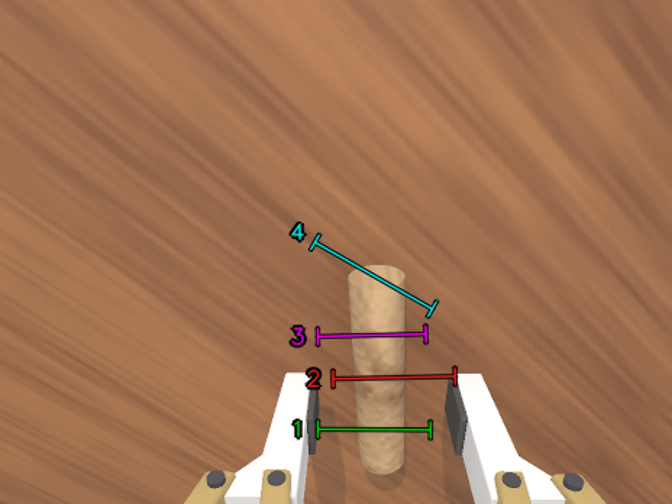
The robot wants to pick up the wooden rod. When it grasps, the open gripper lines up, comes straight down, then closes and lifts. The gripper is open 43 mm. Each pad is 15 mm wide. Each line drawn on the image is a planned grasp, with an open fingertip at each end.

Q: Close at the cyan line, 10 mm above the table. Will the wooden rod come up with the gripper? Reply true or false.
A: false
